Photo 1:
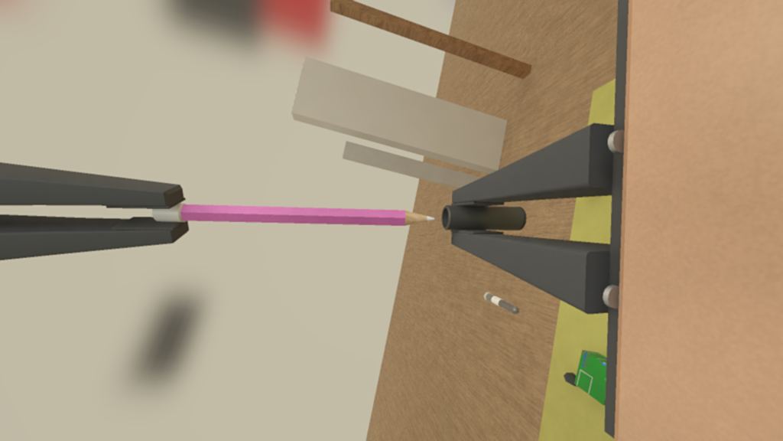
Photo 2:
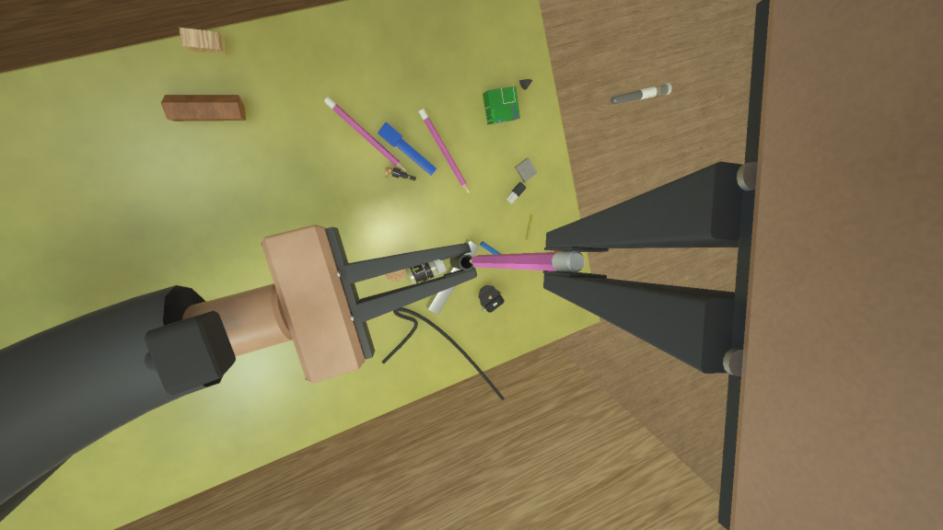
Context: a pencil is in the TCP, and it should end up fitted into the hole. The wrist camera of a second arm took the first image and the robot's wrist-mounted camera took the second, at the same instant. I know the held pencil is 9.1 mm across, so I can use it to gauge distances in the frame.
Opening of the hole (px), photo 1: (445, 217)
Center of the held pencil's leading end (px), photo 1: (434, 218)
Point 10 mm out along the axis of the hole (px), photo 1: (426, 217)
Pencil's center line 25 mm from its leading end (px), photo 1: (385, 217)
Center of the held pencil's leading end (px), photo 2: (470, 261)
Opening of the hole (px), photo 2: (466, 262)
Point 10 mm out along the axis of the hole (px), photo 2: (469, 262)
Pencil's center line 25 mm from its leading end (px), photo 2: (482, 261)
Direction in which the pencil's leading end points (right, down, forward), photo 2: [-0.36, -0.03, 0.93]
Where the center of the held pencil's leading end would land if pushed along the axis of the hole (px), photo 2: (468, 260)
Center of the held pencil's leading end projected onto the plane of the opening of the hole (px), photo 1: (444, 219)

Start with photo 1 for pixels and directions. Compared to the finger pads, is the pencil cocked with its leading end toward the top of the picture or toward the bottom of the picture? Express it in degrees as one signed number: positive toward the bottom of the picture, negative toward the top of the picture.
-1

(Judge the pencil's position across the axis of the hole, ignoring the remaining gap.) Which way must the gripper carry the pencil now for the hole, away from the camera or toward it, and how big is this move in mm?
Toward the camera, 1.6 mm.

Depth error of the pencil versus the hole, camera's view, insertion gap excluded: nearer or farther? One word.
farther

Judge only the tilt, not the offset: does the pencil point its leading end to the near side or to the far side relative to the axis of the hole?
Near side

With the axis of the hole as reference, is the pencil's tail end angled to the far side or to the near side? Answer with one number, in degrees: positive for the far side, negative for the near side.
7

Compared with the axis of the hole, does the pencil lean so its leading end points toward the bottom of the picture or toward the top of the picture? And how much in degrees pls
1 deg down

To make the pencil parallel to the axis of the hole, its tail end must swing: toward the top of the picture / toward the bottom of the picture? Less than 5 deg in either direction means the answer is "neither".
neither

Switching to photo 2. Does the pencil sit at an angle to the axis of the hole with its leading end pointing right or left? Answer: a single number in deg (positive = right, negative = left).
-7

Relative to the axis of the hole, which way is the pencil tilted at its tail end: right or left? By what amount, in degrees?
7 deg right
